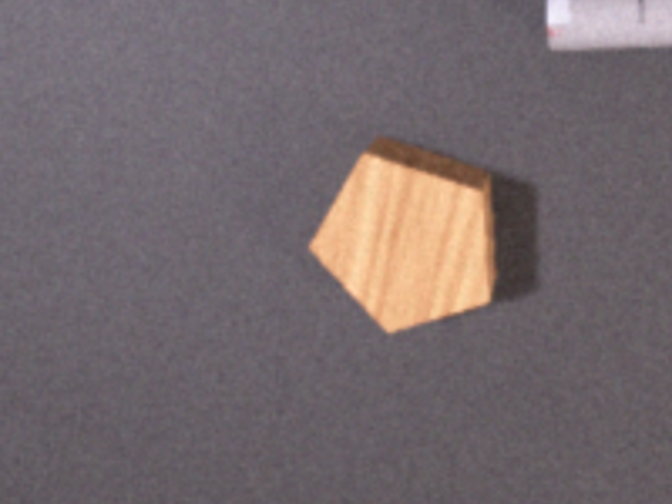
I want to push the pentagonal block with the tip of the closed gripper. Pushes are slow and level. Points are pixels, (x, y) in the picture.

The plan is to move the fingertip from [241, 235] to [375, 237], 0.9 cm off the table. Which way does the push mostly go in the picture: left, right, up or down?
right

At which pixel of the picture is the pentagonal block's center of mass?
[412, 236]

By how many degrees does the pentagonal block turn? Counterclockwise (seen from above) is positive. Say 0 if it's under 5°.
0
